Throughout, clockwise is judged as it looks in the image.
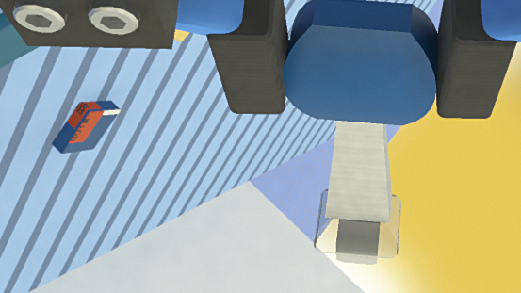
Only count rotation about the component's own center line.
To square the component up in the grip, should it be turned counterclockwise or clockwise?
Counterclockwise
